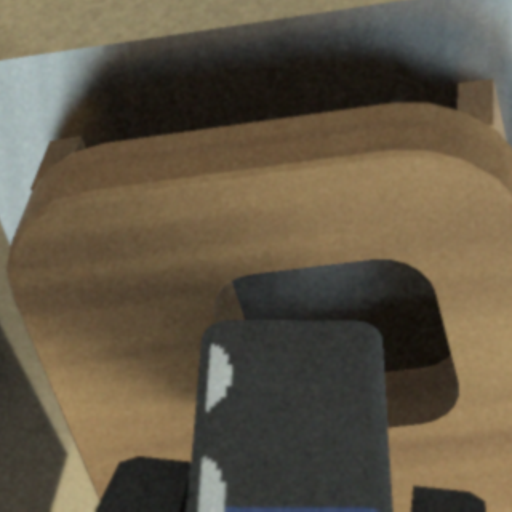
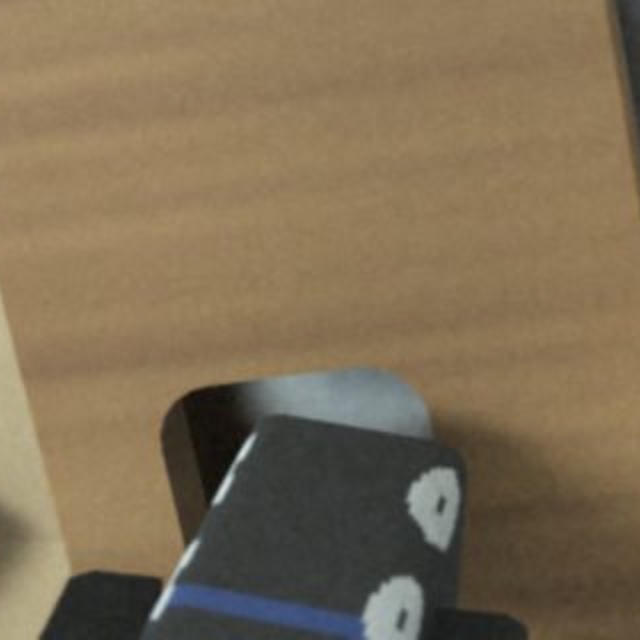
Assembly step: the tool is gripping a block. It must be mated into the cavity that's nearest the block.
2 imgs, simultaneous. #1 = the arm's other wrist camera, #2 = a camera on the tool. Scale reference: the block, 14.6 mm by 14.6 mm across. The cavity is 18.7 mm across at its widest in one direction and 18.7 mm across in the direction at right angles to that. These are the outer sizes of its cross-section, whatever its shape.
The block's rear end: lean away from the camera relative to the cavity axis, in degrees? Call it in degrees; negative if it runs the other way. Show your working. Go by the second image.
If it were straight, the block would be seen about 33° from end-on
It's seen about 36° from end-on
Its rear end leans 36 - 33 = 3° further from the camera, so its tip points nearer to the camera
So: 3
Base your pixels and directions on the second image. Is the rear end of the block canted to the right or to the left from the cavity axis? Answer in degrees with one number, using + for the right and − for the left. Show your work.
Tip at (354, 524)
10 mm back along its center line: (316, 616)
If it were straight, that would be at (332, 615)
The difference has a component of 15.5 px to the left
At about 16.45 px/mm, that's 15.5 / 16.45 = 0.9 mm
Its rear end leans asin(0.9 / 10) = 5° that way, so its tip points to the right
So: -5
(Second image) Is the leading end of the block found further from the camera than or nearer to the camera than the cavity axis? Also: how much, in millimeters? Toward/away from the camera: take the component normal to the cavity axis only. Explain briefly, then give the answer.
The second image: tip at (354, 524), cavity at (308, 501)
The first image: tip at (290, 388), cavity at (337, 351)
Let g be the gap along the axis, d the offset away from the second image's camera, and s the offset to the right in the second image
s ≈ 3.3 mm
In the second image it looks 0.6 mm out along the axis: 0.54 g + 0.84 d - 0.02 s = 0.6
In the first image it looks 3.3 mm out along the axis: 0.7 g - 0.71 d - 0.08 s = 3.3
Solving: g = 3.6 mm, d = -1.5 mm
So: Nearer, 1.5 mm
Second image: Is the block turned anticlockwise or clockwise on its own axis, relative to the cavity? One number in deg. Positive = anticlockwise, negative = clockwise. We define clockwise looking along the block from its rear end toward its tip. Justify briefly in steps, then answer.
Across its tip, its midline runs from (247, 504) to (462, 544)
Matched to the cavity, that would run from (250, 529) to (461, 519)
So it's rolled about 15° clockwise
So: -15
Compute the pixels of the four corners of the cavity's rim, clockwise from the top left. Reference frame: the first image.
(201, 280), (425, 252), (468, 419), (257, 441)
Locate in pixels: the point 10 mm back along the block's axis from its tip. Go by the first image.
(289, 483)
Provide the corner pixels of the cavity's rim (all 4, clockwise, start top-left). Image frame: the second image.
(147, 392), (417, 360), (467, 608), (205, 633)
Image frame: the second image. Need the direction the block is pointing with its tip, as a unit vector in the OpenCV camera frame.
[0.22, -0.27, 0.94]
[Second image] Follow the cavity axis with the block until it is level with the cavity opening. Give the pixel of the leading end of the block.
(360, 494)
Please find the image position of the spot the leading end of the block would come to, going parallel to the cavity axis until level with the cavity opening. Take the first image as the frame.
(295, 356)
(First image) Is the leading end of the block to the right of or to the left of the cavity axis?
Left
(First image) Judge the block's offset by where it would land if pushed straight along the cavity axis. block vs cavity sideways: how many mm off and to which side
3.5 mm, left
